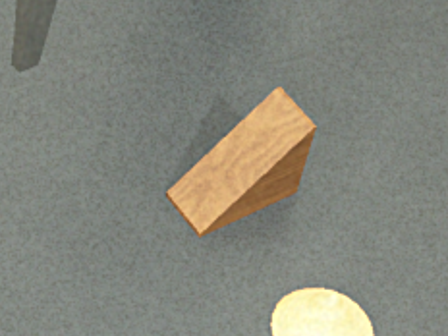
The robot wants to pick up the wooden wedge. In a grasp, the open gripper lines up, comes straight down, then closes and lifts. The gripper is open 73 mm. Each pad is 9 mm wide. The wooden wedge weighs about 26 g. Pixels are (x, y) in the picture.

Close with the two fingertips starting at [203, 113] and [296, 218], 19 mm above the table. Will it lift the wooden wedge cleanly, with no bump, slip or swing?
Yes.
